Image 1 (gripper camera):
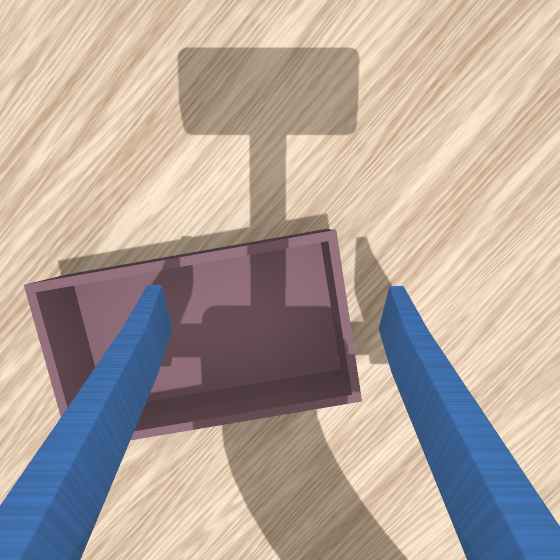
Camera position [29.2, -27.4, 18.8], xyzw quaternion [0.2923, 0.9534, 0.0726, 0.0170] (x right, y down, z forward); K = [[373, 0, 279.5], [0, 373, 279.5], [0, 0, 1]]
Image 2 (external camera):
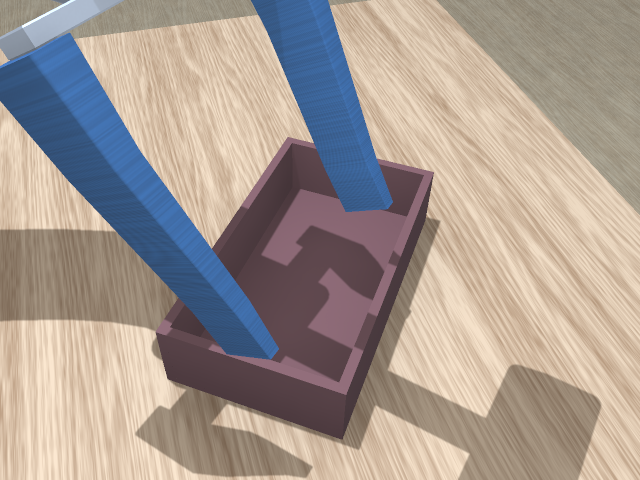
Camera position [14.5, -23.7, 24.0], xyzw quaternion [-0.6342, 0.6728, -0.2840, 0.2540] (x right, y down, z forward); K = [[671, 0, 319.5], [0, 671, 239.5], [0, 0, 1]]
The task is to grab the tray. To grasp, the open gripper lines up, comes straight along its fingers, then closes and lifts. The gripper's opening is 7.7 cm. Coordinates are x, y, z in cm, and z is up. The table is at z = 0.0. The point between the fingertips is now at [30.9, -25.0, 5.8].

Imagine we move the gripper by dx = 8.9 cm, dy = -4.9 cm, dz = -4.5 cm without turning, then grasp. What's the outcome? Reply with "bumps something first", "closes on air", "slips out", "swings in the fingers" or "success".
success
